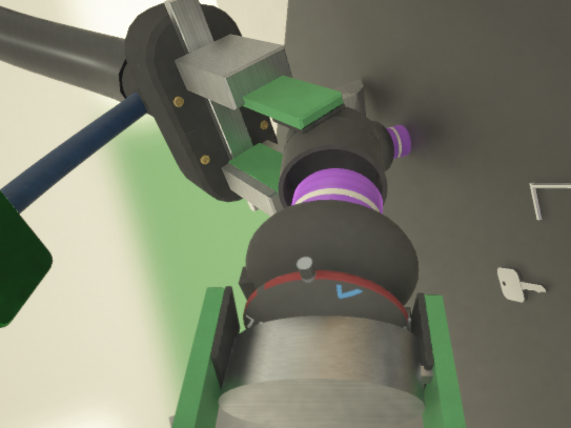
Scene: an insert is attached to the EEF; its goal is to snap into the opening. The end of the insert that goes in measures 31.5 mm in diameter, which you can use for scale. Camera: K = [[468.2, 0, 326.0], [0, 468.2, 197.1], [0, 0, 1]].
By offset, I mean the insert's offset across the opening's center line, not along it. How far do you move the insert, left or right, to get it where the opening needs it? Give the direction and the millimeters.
2 mm left

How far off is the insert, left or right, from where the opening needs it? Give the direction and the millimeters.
2 mm right

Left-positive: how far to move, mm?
2 mm

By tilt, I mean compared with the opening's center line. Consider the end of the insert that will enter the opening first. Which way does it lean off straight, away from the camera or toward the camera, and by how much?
Toward the camera, 5°

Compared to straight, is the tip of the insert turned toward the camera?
Yes

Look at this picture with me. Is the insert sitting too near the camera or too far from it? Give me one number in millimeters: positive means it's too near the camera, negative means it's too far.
-1 mm

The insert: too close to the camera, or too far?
Too far

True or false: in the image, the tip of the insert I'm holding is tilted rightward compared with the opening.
True

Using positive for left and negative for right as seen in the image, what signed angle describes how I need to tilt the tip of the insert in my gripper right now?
4°

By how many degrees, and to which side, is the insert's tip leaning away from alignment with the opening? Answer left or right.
4 degrees, right
